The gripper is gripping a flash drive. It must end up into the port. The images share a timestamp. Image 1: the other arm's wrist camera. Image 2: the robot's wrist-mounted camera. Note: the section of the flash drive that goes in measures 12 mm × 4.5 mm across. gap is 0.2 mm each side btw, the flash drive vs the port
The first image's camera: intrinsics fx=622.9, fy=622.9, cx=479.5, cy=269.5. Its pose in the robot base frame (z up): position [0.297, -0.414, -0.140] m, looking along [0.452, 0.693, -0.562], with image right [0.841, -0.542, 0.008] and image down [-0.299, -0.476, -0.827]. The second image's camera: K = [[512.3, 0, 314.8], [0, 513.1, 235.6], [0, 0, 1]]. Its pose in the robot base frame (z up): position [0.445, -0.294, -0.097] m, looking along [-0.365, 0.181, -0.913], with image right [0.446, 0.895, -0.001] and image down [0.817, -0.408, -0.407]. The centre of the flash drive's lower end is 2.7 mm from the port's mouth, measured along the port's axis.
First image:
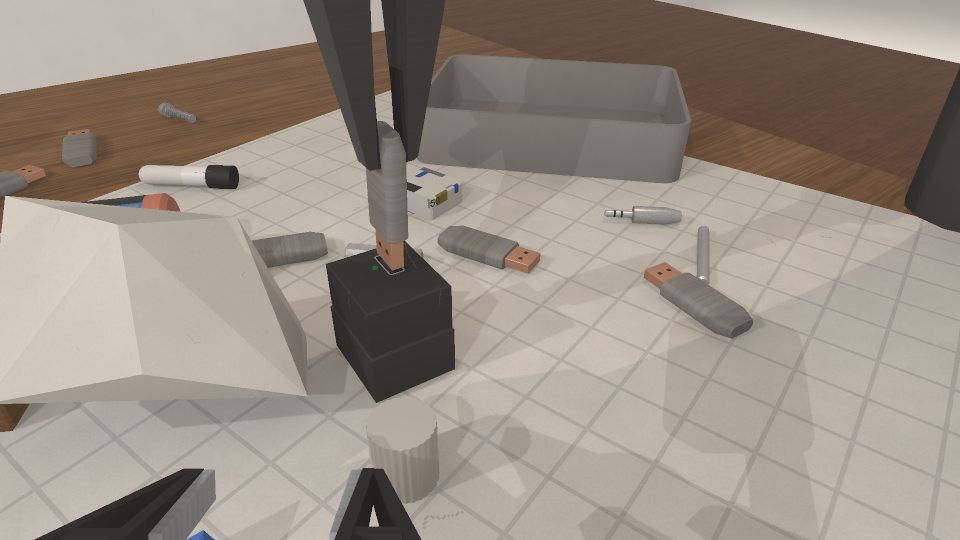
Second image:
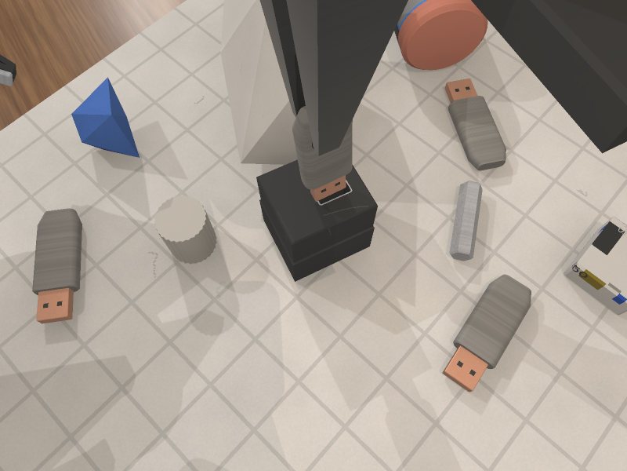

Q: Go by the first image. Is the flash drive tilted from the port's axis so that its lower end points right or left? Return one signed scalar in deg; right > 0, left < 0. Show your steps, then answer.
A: Lower end at [390, 259]
30 mm back along its center line: [386, 181]
If it were straight, that would be at [383, 179]
The difference has a component of 2.8 px right
At about 3.26 px/mm, that's 2.8 / 3.26 = 0.9 mm
Its upper end leans asin(0.9 / 30) = 2° that way, so its lower end points left
=> -2

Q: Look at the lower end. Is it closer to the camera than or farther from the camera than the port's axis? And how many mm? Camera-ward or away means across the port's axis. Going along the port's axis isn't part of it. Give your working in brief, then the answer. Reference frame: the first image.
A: The first image: lower end at [390, 259], port at [389, 263]
The second image: lower end at [328, 189], port at [332, 192]
Let g be the gap along the axis, d the offset away from the first image's camera, and s the offset to the right in the first image
s ≈ 0.4 mm
In the first image it looks 1.3 mm out along the axis: 0.84 g + 0.55 d = 1.3
In the second image it looks -1.7 mm across the axis (right is positive): 0.99 d + 0.12 s = -1.7
Solving: g = 2.7 mm, d = -1.8 mm
=> Closer, 1.8 mm

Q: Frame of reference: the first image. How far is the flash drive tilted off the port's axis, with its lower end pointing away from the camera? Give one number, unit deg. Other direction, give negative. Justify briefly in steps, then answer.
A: If it were straight, the flash drive would be seen about 57° from end-on
It's seen about 53° from end-on
Its upper end leans 57 - 53 = 4° closer to the camera, so its lower end points farther from the camera
=> 4

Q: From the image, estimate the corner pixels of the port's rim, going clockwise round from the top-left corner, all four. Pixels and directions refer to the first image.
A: [375, 257], [387, 253], [404, 270], [390, 274]

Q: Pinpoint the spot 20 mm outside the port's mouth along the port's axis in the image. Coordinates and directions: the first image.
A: [384, 212]

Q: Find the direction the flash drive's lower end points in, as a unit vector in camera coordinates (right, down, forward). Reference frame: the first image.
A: [-0.05, 0.79, 0.61]

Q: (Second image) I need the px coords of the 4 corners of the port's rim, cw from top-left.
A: [314, 193], [345, 180], [351, 190], [320, 204]

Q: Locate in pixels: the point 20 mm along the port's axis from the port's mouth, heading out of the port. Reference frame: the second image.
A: [334, 162]

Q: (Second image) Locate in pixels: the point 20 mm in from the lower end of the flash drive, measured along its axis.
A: [325, 160]

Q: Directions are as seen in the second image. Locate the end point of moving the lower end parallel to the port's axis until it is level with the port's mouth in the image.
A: [328, 193]

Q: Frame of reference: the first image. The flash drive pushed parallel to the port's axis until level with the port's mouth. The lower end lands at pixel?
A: [390, 266]

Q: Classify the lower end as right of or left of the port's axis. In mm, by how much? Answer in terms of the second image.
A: Left, 1.7 mm

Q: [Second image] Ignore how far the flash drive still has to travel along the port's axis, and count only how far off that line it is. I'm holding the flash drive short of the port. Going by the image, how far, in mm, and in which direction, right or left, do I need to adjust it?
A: 1.7 mm, right
